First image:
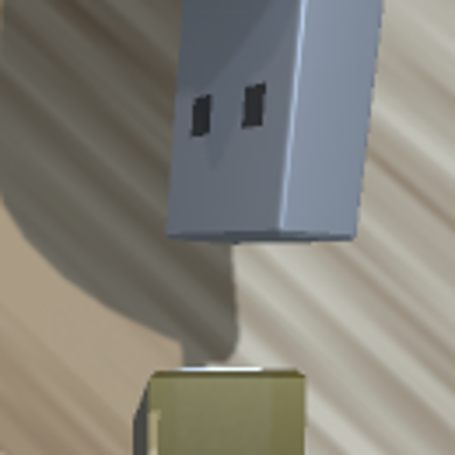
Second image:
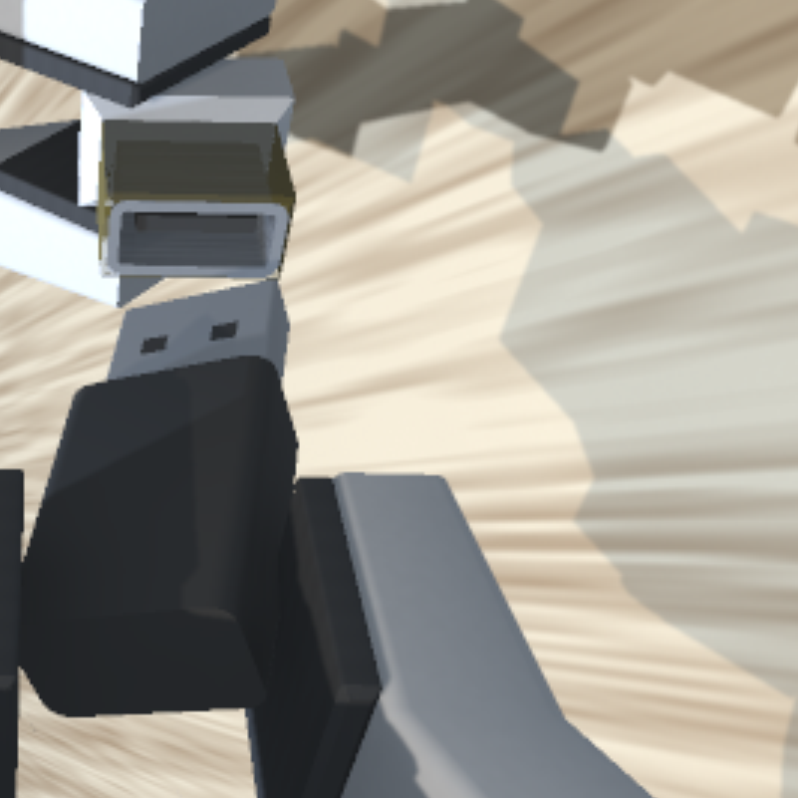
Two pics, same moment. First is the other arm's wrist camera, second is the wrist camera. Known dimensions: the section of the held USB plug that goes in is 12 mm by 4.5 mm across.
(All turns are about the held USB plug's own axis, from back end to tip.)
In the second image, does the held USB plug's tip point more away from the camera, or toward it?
away

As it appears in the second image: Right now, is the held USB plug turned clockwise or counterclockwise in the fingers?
counterclockwise
